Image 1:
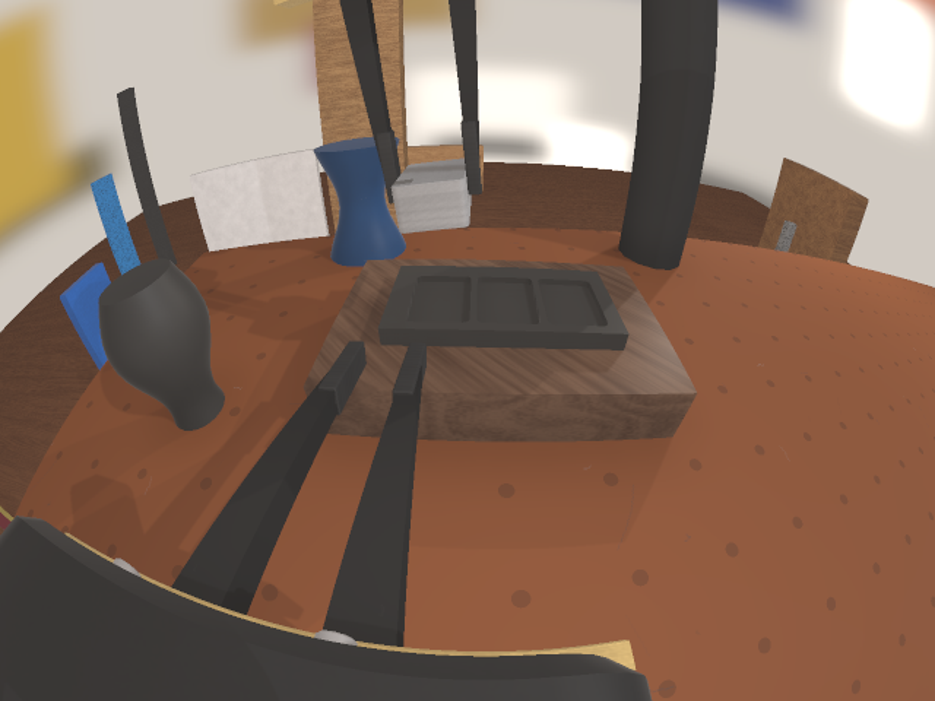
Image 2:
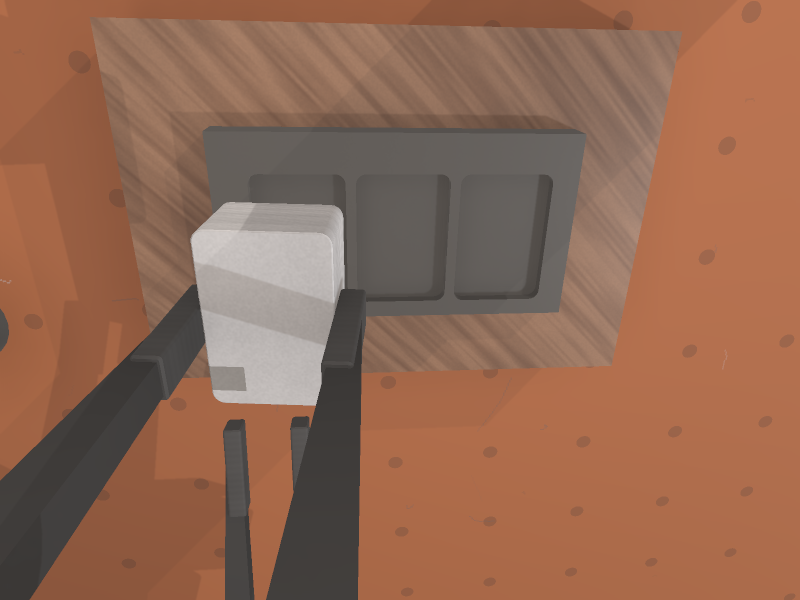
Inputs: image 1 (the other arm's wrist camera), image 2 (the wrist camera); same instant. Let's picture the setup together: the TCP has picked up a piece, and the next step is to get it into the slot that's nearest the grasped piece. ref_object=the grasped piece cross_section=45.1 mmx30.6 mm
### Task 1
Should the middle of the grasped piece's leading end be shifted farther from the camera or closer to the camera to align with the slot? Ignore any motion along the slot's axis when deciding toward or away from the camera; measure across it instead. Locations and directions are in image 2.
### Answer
Farther
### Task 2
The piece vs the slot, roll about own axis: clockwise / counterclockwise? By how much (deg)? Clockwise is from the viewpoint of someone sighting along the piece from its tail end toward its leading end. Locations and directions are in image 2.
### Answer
0 degrees
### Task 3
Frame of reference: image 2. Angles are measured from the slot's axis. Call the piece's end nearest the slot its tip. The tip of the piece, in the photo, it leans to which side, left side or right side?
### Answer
right
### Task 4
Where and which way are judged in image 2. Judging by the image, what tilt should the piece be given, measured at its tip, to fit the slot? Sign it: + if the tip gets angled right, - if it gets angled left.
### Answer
-6°
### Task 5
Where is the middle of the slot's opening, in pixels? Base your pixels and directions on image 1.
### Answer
[440, 296]
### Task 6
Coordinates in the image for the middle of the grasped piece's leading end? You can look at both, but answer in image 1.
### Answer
[438, 213]
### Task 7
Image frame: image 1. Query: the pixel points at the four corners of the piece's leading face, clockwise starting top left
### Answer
[414, 202], [471, 196], [469, 227], [398, 234]
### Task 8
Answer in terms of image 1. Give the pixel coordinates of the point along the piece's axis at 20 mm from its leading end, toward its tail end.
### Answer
[432, 173]
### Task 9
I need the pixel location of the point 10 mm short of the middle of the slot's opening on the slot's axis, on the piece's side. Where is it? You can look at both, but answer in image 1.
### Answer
[440, 280]
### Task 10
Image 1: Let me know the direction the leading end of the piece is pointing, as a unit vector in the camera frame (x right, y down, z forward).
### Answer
[0.10, 0.76, 0.64]
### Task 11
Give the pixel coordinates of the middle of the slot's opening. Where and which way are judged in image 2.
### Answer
[300, 241]
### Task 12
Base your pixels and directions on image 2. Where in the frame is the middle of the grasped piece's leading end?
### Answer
[286, 286]
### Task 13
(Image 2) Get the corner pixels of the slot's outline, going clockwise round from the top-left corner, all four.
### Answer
[246, 174], [345, 174], [348, 302], [258, 303]
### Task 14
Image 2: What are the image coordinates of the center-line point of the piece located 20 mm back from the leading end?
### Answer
[269, 322]
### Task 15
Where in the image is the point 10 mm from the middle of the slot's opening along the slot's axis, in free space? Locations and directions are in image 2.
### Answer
[297, 252]
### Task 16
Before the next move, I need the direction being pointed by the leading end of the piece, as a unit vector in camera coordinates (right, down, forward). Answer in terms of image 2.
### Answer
[0.02, -0.44, 0.90]
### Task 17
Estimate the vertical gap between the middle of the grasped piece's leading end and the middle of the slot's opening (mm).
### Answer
45.3 mm
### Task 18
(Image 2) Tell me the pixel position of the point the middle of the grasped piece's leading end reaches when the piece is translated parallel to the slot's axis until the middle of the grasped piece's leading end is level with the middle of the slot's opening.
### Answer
[299, 231]
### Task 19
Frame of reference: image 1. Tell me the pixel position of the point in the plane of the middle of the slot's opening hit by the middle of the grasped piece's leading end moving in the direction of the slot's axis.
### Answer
[441, 293]
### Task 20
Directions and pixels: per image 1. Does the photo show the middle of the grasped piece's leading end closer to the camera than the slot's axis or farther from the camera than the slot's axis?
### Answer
Farther
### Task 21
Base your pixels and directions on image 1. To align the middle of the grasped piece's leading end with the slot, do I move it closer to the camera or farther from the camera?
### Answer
Closer
